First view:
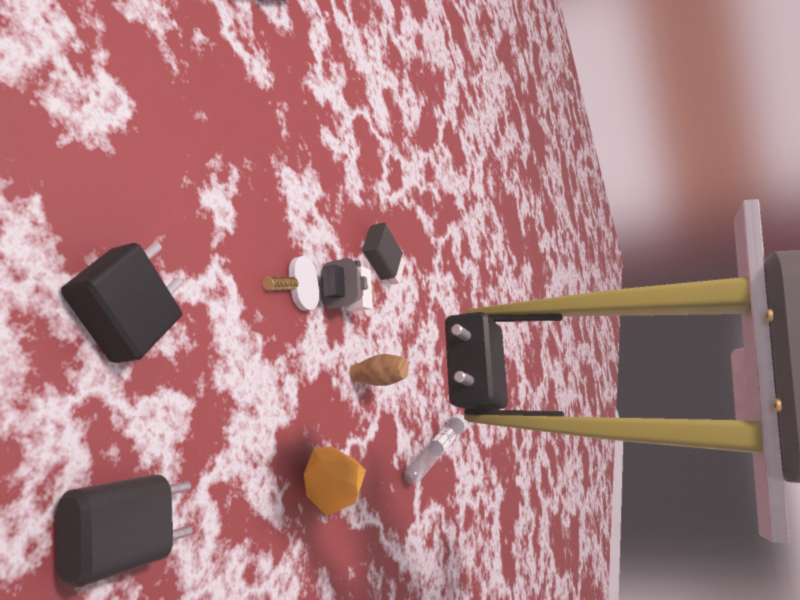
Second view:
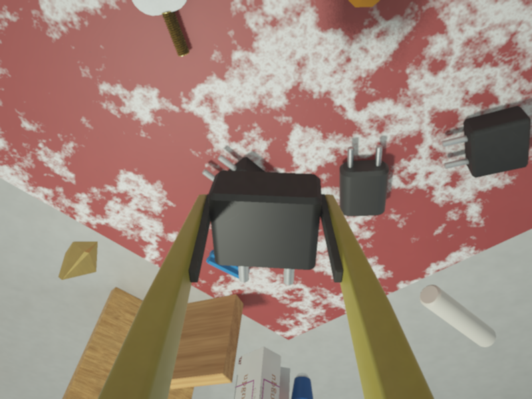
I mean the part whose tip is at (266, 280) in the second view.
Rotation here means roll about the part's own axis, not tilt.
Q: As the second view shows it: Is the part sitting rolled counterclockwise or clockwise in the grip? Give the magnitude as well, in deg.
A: 5° clockwise
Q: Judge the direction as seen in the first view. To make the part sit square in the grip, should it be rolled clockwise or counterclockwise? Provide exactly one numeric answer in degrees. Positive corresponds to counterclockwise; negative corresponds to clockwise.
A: -5
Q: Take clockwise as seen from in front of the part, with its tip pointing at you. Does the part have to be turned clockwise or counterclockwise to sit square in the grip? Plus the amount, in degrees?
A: 5° clockwise
